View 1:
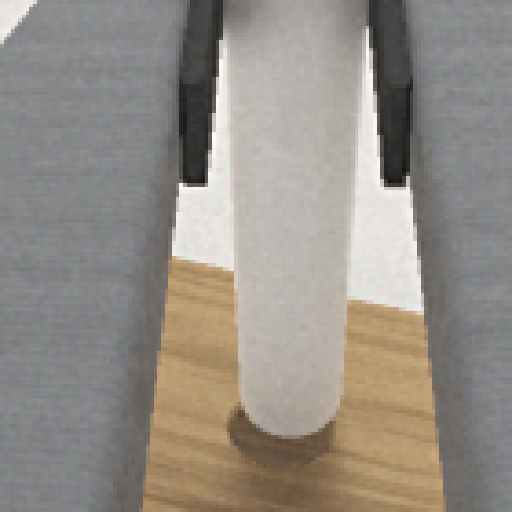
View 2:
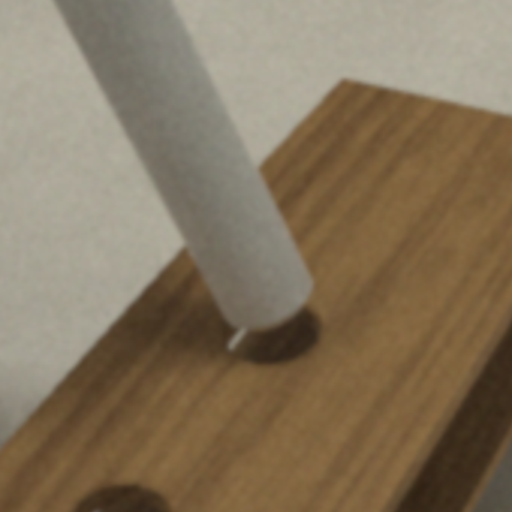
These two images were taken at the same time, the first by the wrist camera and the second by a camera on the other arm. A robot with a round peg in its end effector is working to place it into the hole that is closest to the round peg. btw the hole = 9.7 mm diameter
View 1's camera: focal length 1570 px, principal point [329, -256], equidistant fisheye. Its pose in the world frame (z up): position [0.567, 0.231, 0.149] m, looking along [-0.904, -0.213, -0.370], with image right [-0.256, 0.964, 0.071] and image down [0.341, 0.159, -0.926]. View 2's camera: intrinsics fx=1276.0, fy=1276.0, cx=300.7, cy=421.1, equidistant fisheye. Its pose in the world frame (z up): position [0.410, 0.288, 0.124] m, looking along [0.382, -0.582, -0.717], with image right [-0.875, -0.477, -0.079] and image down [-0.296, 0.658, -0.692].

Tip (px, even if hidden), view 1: [290, 397]
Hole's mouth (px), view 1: [280, 428]
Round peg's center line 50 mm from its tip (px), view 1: [294, 87]
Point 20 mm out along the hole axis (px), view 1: [292, 273]
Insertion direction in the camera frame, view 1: [-0.07, 0.93, 0.37]
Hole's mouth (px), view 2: [271, 329]
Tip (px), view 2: [273, 308]
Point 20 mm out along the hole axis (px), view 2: [251, 168]
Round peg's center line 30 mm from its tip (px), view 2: [139, 50]
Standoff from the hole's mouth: 3.6 mm
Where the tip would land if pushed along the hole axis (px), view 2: [277, 334]
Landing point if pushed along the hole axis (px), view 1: [288, 423]
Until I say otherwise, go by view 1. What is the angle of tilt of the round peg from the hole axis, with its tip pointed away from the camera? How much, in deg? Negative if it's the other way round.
20
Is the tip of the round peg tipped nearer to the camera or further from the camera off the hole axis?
Further
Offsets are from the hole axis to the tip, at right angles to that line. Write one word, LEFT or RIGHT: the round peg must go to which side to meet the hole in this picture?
LEFT
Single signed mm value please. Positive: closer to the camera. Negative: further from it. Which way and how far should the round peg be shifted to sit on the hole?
0.8
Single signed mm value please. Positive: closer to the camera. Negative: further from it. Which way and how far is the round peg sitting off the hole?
-0.8
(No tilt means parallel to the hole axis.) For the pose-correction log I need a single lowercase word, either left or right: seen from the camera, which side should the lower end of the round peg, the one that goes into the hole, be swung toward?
left
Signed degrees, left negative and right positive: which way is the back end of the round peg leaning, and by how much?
-2°
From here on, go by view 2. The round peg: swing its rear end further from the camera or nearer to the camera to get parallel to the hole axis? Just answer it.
Nearer
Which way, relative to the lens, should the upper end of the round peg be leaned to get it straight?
Toward the lens
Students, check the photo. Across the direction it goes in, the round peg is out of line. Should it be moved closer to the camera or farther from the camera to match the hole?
Farther
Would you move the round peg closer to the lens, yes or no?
No
